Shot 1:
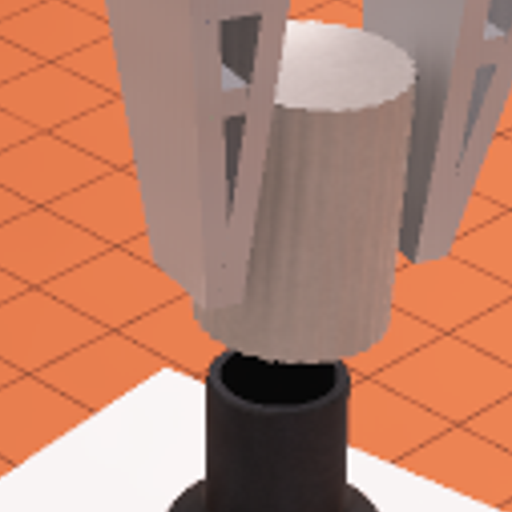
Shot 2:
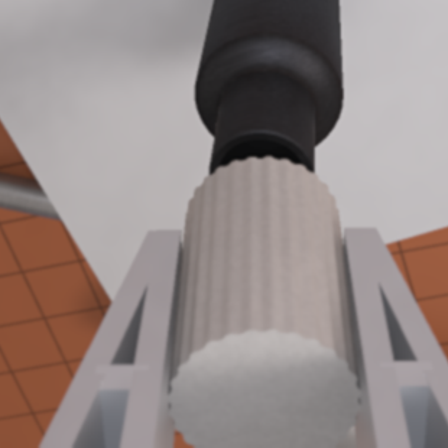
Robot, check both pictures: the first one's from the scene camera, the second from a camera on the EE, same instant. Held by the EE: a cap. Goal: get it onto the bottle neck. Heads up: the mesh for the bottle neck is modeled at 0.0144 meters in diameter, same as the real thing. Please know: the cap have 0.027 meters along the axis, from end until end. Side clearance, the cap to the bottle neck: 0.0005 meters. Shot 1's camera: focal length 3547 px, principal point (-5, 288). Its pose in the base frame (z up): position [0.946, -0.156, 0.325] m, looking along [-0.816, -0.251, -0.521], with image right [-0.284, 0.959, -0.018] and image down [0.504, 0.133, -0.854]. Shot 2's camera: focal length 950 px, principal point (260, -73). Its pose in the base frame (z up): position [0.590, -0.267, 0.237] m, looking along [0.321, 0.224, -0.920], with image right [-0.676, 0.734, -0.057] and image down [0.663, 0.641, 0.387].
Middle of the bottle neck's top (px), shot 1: (278, 374)
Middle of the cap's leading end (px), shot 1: (290, 313)
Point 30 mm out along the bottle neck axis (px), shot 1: (285, 112)
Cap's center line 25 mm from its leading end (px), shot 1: (311, 88)
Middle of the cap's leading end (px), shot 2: (262, 220)
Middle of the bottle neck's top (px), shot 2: (261, 175)
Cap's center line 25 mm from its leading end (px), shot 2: (264, 382)
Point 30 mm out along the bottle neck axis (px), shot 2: (245, 353)
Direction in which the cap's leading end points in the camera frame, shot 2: [-0.01, -0.39, 0.92]
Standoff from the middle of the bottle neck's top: 0.8 cm
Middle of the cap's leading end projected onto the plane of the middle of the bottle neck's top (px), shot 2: (265, 182)
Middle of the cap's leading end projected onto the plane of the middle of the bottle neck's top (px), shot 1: (288, 378)

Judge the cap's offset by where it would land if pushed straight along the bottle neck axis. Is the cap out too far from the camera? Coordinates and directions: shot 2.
Yes

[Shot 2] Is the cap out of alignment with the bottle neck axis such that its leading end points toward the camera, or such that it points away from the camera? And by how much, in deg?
0°

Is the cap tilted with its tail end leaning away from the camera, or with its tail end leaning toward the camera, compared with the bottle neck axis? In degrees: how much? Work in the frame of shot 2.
0°

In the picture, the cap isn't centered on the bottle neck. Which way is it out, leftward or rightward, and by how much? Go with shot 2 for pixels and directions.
Rightward, 1 mm

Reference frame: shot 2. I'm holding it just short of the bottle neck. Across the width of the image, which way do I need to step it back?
To the left.

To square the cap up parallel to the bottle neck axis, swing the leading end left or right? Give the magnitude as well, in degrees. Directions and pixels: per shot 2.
Right, 4°

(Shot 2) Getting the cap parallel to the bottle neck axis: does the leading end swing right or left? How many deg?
Right, 4°

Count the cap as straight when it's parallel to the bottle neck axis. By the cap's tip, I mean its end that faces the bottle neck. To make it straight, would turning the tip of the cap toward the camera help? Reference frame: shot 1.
No

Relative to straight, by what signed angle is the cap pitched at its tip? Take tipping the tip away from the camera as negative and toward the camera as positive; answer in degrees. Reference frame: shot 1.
+2°
